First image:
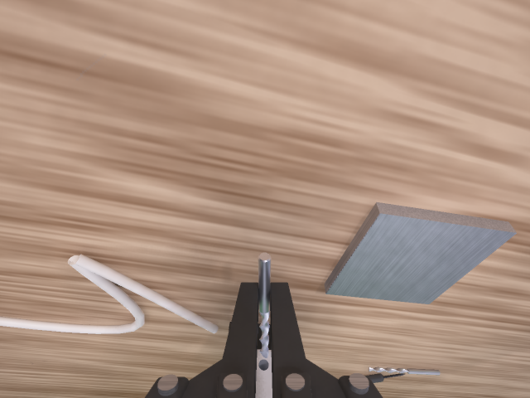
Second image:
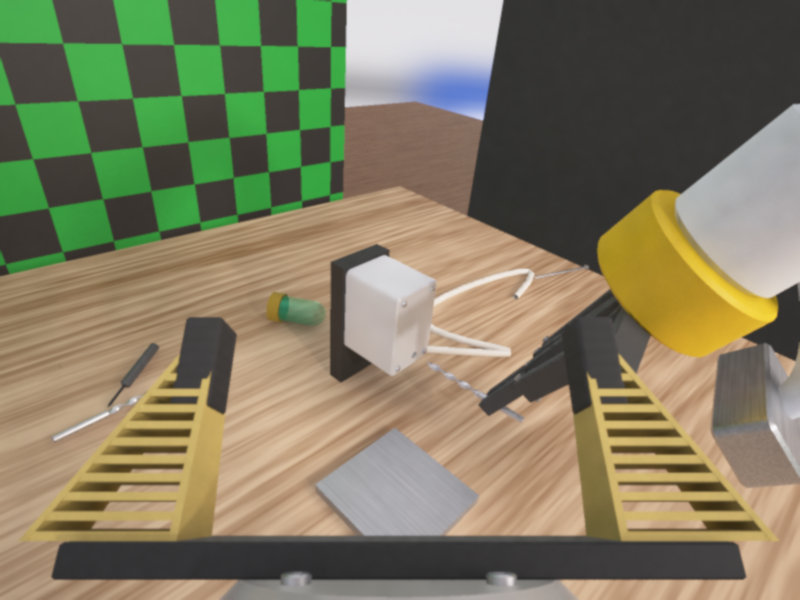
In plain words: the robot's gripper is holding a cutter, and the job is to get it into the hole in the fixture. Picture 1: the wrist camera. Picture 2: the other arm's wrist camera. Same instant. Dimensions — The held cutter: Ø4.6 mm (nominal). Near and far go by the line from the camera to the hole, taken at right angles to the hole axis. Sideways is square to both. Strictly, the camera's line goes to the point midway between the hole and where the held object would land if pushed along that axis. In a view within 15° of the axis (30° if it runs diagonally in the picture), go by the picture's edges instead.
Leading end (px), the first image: [264, 354]
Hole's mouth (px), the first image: [263, 364]
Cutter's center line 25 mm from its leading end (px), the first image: [264, 327]
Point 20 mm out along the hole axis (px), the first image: [269, 351]
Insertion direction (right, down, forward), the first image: [-0.16, 0.70, 0.70]
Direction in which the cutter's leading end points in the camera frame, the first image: [-0.01, 0.79, 0.61]
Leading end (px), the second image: [428, 363]
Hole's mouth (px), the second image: [414, 355]
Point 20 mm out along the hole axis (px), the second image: [436, 369]
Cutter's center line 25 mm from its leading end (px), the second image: [459, 382]
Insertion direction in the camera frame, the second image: [-0.74, -0.41, 0.53]
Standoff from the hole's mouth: 12 mm
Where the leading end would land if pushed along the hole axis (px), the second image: [415, 355]
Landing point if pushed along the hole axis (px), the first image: [260, 362]
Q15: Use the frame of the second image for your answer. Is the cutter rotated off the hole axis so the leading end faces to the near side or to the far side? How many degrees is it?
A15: 11° to the near side
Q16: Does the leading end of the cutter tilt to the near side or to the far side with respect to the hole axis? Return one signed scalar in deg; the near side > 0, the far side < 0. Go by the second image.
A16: 11
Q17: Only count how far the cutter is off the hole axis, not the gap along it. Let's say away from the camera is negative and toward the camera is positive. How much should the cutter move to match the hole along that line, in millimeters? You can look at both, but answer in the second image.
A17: +2 mm
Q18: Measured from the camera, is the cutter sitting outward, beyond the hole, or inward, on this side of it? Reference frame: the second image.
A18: Outward
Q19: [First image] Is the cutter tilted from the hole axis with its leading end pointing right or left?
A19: Right
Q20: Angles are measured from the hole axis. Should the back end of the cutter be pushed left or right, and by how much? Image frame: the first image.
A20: Right, 10°
